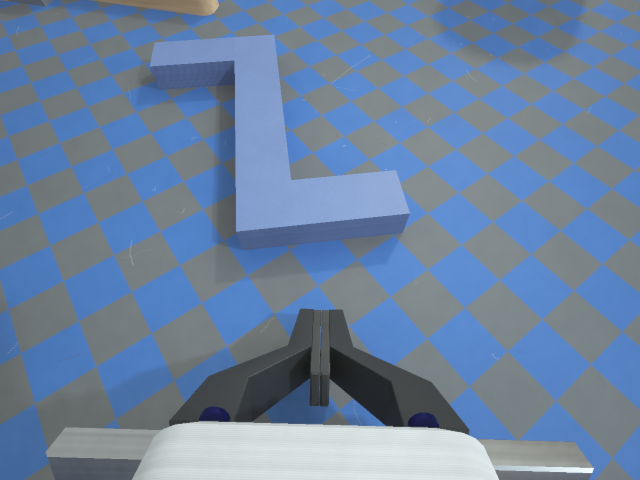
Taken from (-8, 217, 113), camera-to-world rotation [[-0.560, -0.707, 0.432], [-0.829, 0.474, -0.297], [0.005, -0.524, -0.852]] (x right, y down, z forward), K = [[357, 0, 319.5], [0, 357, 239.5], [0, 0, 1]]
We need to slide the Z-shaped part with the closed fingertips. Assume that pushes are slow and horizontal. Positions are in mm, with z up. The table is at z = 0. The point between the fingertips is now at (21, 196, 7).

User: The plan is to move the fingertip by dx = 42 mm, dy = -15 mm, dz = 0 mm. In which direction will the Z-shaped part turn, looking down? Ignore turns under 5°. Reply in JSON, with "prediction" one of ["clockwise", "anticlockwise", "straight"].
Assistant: {"prediction": "straight"}
